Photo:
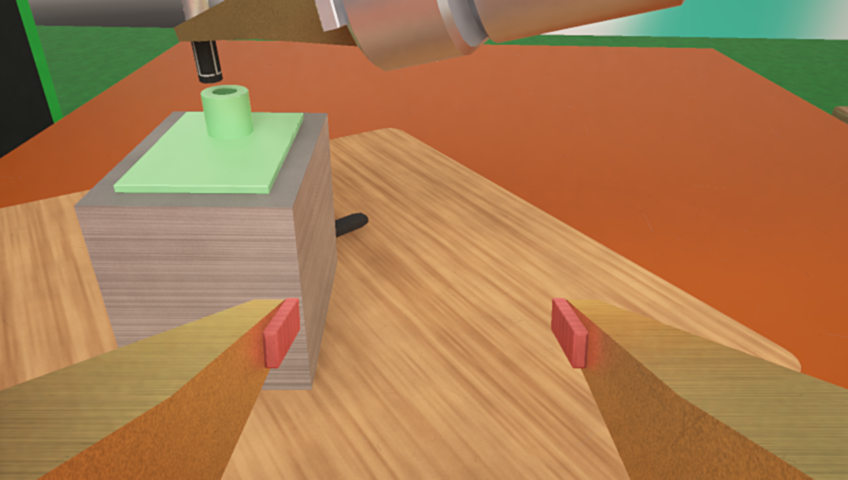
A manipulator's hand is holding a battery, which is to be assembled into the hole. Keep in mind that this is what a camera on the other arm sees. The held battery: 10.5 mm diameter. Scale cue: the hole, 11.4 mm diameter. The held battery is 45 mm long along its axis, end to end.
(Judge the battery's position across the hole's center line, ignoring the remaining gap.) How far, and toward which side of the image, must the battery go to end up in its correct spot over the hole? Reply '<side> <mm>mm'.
right 5mm
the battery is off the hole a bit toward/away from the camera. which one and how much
toward, 6 mm
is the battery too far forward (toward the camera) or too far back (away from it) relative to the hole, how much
too far forward, 6 mm
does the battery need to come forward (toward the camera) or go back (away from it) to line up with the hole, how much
back, 6 mm
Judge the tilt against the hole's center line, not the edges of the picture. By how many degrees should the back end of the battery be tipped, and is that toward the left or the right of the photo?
2°, toward the right.
